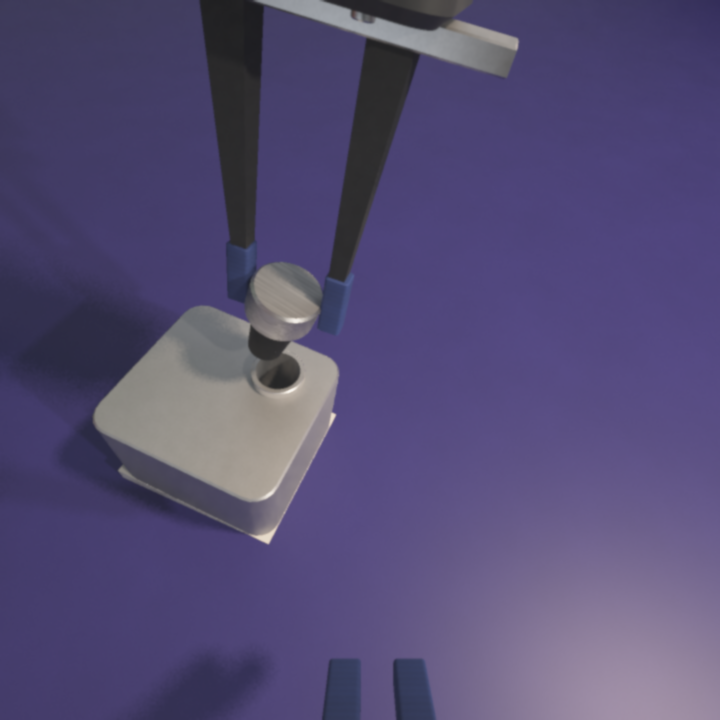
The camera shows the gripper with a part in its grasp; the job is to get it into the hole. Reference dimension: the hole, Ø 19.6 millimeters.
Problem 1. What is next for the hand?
Swing the part's tail end 14 degrees left and 6 degrees away from the camera, pivoting on its tip. Move the part 4.9 mm right and 4.6 mm toward the camera. Then push it straight in.

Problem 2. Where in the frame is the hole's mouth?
[278, 370]

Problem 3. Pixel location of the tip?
[265, 345]

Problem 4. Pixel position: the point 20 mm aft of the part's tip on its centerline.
[276, 319]

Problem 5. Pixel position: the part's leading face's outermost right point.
[283, 346]

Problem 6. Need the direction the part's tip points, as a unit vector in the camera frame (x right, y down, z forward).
[-0.39, 0.48, 0.78]

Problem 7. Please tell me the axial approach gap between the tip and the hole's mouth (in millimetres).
12.7

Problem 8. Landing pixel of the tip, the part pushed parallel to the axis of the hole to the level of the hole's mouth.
[266, 362]

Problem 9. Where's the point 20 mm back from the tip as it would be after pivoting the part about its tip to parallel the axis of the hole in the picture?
[264, 314]
